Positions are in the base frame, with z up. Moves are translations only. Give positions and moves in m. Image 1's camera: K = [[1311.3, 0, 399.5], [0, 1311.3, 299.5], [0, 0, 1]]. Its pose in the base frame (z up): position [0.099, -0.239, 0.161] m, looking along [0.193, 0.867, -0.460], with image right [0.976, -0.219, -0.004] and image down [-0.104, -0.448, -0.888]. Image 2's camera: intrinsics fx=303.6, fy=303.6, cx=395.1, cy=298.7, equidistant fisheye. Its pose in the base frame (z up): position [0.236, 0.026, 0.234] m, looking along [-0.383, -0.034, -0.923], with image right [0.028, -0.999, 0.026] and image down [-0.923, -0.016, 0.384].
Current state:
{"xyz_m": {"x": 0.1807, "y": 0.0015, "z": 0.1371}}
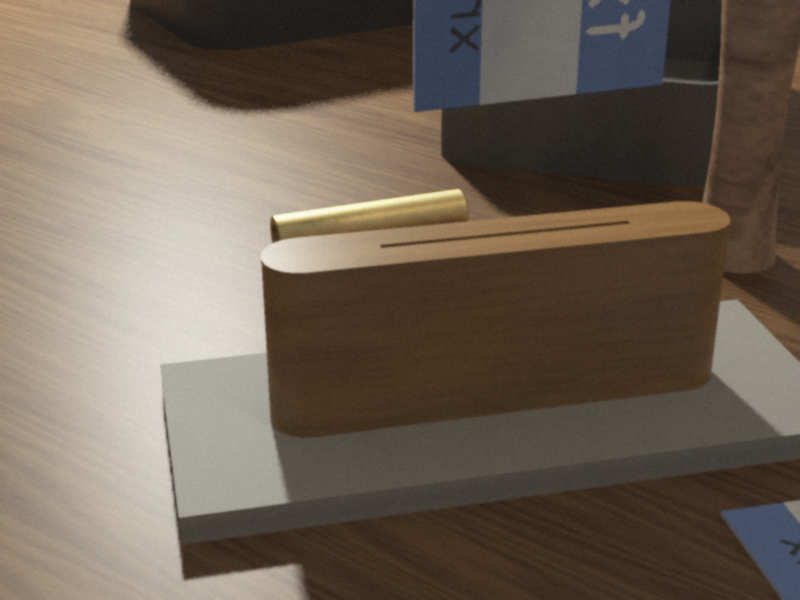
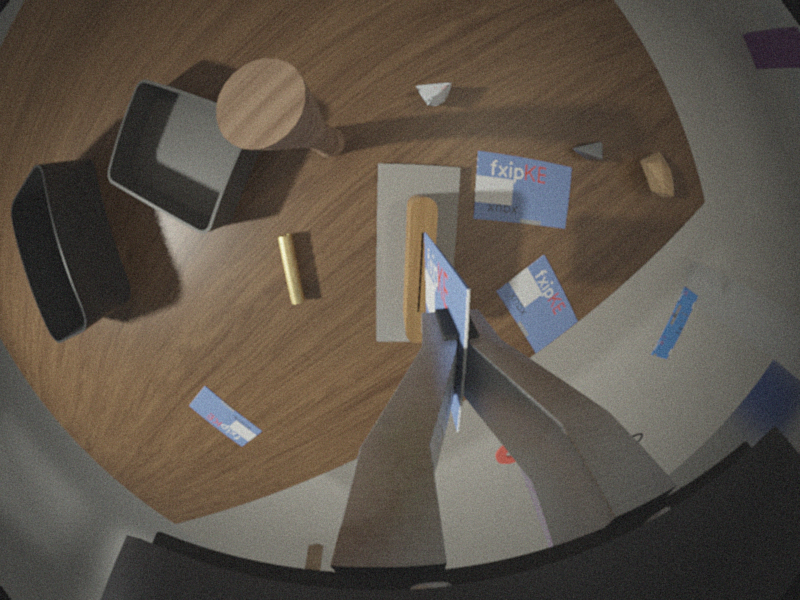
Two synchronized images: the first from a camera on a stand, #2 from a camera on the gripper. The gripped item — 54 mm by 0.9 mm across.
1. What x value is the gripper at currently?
0.1807
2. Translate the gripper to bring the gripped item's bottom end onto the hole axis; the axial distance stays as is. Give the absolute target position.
{"x": 0.1746, "y": 0.0013, "z": 0.1371}
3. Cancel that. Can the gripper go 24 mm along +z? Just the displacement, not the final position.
{"x": 0.0000, "y": 0.0000, "z": 0.0240}
